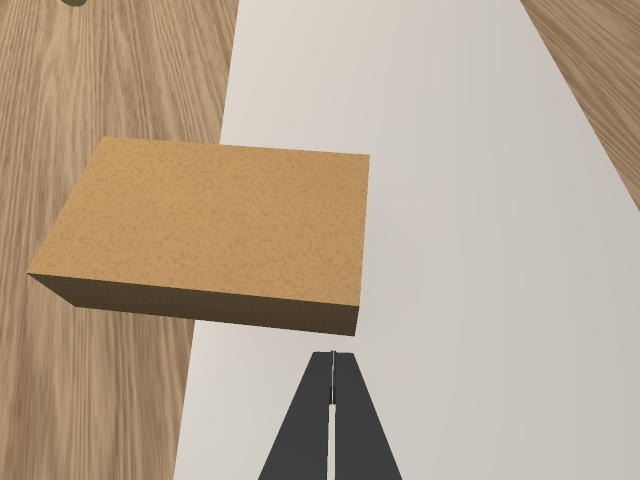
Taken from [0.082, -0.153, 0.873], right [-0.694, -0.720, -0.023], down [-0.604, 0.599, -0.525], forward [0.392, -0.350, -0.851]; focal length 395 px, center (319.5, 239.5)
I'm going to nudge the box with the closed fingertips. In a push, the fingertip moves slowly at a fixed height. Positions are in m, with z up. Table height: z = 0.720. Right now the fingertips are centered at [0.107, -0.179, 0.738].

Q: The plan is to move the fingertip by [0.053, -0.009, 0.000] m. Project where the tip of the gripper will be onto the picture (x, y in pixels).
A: [255, 247]

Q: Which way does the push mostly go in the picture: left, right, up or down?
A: up

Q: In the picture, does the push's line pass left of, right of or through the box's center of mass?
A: Right of it

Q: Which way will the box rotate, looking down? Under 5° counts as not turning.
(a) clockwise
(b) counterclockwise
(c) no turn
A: b

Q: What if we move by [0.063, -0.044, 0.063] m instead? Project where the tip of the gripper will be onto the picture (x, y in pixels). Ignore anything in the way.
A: [289, 52]
